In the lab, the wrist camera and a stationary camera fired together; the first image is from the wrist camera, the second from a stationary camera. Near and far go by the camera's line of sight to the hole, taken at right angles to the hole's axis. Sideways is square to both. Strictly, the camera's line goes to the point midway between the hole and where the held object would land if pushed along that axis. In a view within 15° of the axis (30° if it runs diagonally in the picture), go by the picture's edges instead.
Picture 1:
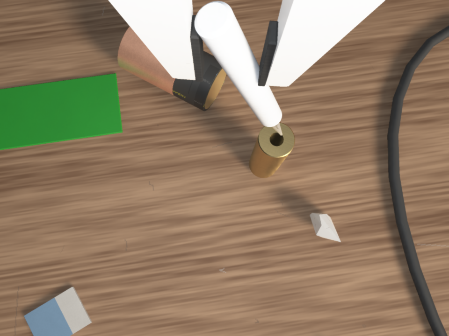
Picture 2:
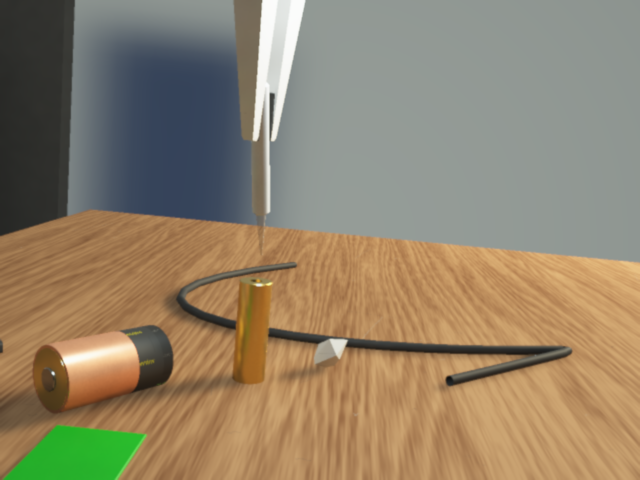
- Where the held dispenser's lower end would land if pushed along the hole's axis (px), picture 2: (259, 281)
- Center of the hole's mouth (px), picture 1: (276, 139)
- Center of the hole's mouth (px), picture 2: (256, 280)
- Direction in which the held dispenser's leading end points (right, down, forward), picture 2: [-0.03, 0.89, 0.45]
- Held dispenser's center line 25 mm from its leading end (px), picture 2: (260, 214)
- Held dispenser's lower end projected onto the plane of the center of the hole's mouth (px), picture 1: (276, 142)
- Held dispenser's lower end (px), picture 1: (281, 134)
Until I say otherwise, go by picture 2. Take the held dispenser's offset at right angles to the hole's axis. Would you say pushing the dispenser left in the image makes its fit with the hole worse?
No
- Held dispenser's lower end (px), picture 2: (261, 255)
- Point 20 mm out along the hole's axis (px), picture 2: (258, 245)
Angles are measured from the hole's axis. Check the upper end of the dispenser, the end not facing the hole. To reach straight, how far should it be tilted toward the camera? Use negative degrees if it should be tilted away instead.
-18°
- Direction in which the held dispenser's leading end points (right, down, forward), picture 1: [0.30, 0.18, 0.94]
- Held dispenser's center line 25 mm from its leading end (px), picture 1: (271, 117)
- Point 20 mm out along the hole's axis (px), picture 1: (283, 127)
